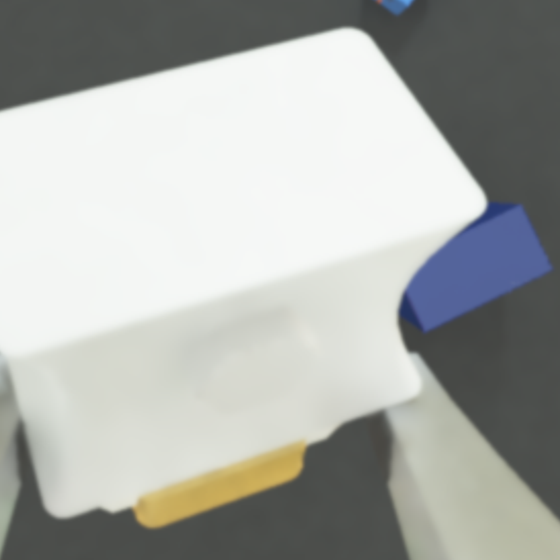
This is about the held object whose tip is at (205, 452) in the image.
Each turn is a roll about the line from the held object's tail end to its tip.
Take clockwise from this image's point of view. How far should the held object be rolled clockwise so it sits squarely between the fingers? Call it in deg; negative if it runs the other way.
19.9
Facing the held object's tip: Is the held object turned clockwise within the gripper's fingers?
Yes
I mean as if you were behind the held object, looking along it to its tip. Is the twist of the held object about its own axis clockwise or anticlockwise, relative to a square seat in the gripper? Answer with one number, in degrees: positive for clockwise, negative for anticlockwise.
-19.9
